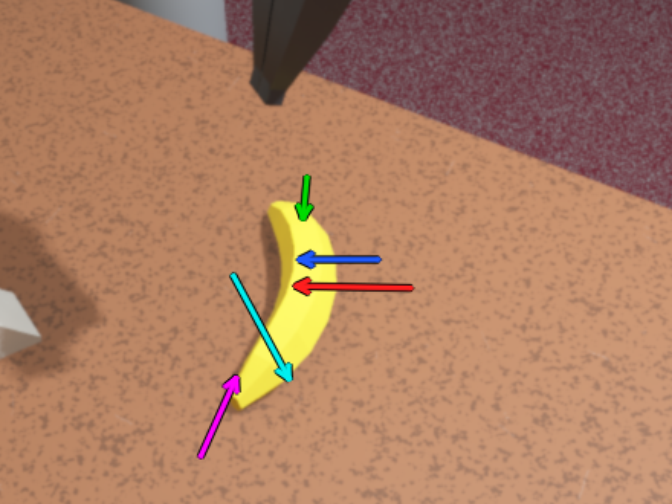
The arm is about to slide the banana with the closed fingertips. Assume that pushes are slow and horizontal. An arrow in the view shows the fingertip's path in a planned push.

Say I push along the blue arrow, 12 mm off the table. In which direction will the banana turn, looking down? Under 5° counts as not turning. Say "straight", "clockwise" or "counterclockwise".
counterclockwise
